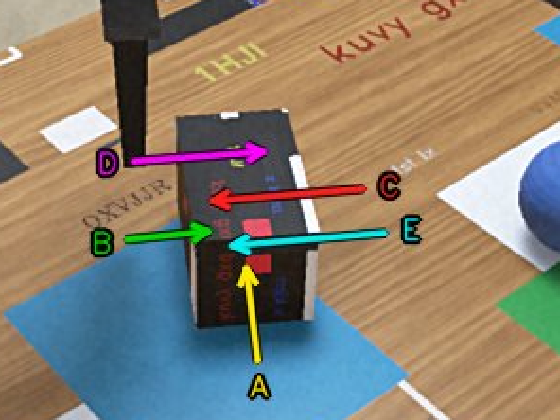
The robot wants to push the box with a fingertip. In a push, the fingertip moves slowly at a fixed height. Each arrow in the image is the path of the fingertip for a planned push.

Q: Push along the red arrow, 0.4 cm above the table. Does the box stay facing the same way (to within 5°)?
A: No
